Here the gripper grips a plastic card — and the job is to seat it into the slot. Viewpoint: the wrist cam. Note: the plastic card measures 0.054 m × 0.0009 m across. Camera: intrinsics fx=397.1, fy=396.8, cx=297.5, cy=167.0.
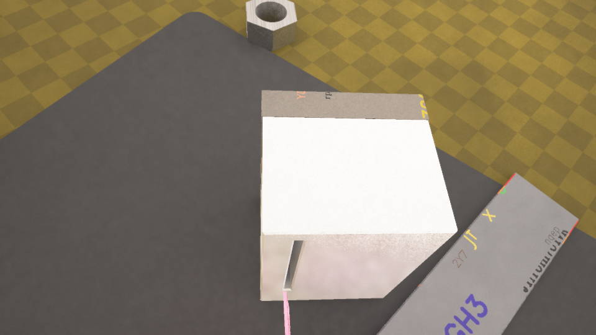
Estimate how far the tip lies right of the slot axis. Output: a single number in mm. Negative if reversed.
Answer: -2

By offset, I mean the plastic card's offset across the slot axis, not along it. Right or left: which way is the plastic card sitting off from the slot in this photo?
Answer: left

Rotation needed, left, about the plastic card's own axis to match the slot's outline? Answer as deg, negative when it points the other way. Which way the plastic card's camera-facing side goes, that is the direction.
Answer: -5

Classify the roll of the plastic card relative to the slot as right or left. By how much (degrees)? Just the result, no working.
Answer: Left, 5°
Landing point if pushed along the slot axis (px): x=285, y=268
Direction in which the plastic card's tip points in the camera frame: [-0.07, -0.91, 0.41]

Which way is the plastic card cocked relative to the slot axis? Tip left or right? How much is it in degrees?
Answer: Left, 1°
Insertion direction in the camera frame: [-0.04, -0.85, 0.52]
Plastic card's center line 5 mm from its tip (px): x=287, y=316
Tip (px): x=286, y=301

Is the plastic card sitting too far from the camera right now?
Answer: No

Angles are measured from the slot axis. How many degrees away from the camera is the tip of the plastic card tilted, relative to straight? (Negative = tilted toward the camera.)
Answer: -7°

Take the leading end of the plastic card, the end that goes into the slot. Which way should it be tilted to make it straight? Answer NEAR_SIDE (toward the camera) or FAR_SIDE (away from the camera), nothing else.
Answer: FAR_SIDE
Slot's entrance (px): x=292, y=269
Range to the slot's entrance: 14.5 cm
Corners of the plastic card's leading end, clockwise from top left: x=283, y=291, x=286, y=291, x=289, y=307, x=286, y=307
